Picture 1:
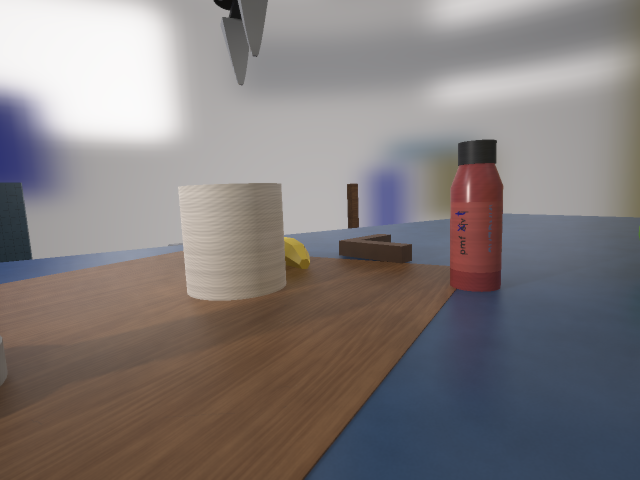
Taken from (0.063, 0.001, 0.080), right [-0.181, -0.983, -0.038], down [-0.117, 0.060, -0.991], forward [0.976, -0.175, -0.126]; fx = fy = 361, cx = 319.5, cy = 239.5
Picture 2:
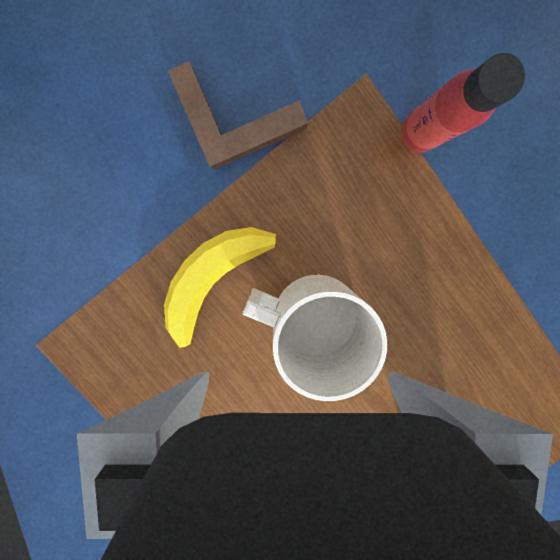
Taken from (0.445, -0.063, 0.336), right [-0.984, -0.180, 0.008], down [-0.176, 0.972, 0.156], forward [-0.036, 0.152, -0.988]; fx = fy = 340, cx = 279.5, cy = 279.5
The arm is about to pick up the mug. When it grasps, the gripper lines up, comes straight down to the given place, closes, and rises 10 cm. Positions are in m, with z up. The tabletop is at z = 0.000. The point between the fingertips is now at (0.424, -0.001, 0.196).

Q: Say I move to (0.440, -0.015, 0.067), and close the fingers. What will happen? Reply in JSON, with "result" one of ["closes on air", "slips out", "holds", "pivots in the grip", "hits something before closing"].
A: {"result": "hits something before closing"}
